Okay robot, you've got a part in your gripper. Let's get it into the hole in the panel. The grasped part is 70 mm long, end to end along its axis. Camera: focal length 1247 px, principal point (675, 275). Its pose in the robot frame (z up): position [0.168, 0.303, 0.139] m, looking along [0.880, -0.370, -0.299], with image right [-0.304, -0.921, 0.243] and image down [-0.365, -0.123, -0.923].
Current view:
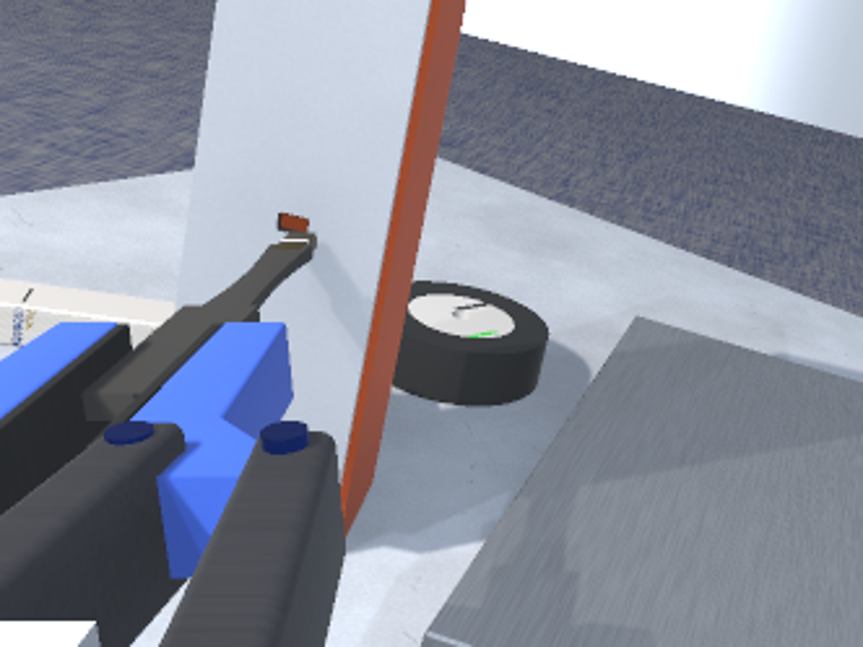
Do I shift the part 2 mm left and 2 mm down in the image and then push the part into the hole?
No. That move goes the wrong way. Roll the part 14.1° clockwise, as seen from its back end. Move the part 2 mm left and 2 mm up in the image. Then slide it straight in.
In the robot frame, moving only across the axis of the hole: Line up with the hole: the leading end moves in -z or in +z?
+z
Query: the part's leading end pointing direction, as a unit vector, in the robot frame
[0.95, -0.32, 0.00]
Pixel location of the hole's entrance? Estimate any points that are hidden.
(292, 224)
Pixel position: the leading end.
(303, 240)
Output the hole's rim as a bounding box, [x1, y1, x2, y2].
[276, 212, 308, 236]
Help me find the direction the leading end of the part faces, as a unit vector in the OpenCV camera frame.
[0.01, -0.31, 0.95]
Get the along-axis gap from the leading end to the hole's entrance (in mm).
2 mm
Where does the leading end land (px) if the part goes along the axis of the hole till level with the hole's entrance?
(306, 237)
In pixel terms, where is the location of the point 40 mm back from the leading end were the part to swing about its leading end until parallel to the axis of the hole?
(223, 319)
